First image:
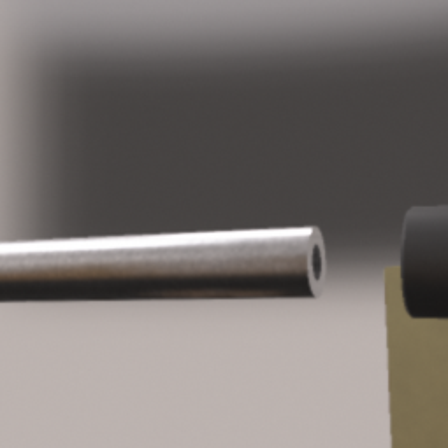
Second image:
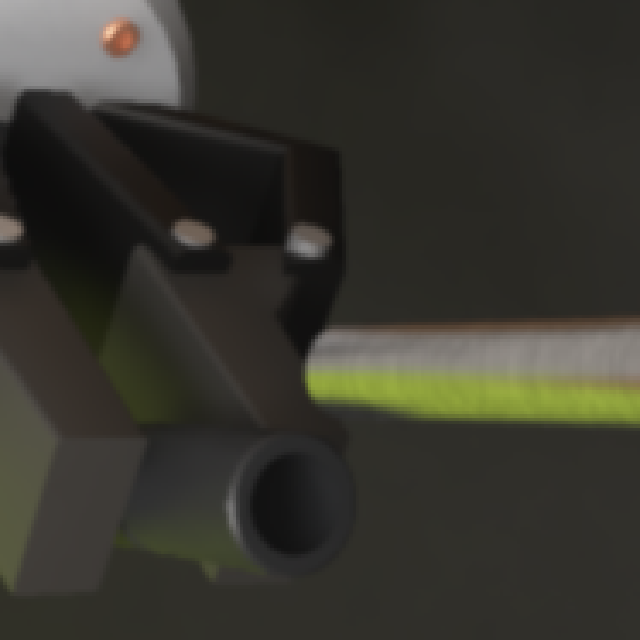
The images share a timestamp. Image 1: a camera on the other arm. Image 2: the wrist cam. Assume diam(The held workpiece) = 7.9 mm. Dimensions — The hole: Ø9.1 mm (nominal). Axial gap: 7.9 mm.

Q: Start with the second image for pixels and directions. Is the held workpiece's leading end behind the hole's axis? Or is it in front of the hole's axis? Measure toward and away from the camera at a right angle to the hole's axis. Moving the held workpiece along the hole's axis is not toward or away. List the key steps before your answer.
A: The second image: tip at x=345, y=371, hole at x=295, y=504
The first image: tip at x=316, y=262, hole at x=409, y=262
Let g be the gap along the axis, d the offset away from the second image's camera, and s the offset downward in the second image
s ≈ -11.6 mm
In the second image it looks 2.9 mm out along the axis: 0.53 g + 0.85 d + 0.06 s = 2.9
In the first image it looks 9.6 mm out along the axis: 0.99 g - 0.01 d - 0.15 s = 9.6
Solving: g = 7.9 mm, d = -0.7 mm
Final answer: In front

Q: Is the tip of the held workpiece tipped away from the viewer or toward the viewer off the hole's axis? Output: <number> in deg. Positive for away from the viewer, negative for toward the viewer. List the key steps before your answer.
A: Tip at x=345, y=371
30 mm back along its center line: x=601, y=372
If it were straight, that would be at x=590, y=370
The difference has a component of 11.1 px away from the viewer
At about 11.8 px/mm, that's 11.1 / 11.8 = 0.9 mm
Its back end leans asin(0.9 / 30) = 2° that way, so its tip points toward the viewer
Final answer: -2

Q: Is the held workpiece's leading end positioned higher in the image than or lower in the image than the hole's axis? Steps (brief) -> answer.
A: Tip at x=345, y=371, hole at x=295, y=504
Gap along the axis ≈ 7.9 mm
Pushed straight in, it lands at x=295, y=372
Its miss has a component of 131.9 px toward the top of the picture
Scale that way ≈ 11.37 px/mm
Offset = 131.9 / 11.37 = 11.6 mm
Final answer: Higher

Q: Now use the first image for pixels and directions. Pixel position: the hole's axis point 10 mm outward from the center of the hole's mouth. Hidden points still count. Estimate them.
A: x=323, y=262

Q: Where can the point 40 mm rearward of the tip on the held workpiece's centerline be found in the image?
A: x=7, y=272

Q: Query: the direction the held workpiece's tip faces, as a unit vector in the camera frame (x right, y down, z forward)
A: [0.89, -0.03, -0.45]

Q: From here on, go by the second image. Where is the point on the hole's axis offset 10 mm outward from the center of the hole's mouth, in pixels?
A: x=359, y=512

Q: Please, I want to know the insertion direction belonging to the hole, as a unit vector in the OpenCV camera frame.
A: [-0.35, 0.00, 0.94]

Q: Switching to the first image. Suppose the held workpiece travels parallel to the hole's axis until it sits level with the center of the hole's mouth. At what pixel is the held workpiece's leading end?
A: x=391, y=262

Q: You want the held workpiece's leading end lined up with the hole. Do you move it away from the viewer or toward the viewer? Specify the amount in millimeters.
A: Away, 11.6 mm

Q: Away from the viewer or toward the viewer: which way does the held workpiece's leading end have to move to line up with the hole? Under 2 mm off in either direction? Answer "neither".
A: Away
